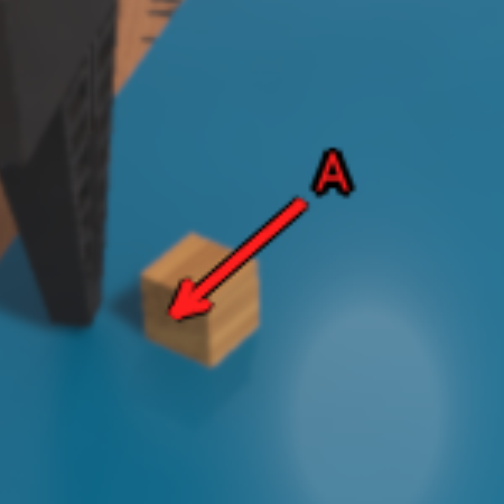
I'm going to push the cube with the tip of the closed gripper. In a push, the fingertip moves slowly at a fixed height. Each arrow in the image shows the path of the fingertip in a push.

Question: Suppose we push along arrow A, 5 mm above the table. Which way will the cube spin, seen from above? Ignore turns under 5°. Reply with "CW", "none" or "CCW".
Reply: CCW
